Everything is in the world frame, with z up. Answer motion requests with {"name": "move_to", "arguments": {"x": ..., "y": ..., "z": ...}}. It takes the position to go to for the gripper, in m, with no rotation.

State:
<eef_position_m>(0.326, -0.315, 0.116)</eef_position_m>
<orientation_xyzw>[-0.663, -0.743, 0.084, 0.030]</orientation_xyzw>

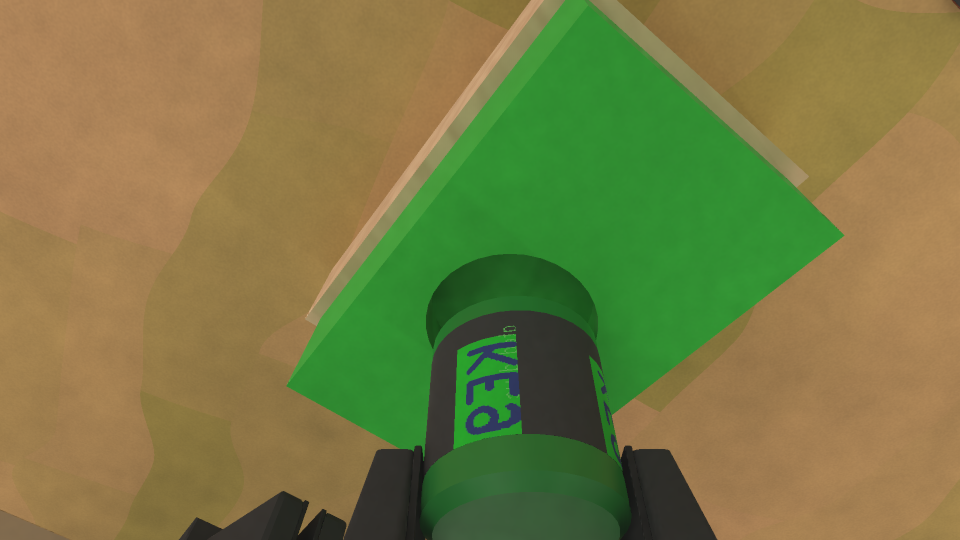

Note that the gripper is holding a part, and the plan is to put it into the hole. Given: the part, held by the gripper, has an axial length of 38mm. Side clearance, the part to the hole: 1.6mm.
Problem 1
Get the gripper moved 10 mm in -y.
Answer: {"name": "move_to", "arguments": {"x": 0.326, "y": -0.325, "z": 0.116}}
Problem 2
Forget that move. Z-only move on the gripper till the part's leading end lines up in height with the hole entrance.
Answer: {"name": "move_to", "arguments": {"x": 0.326, "y": -0.315, "z": 0.111}}
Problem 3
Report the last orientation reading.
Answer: [-0.663, -0.743, 0.084, 0.030]
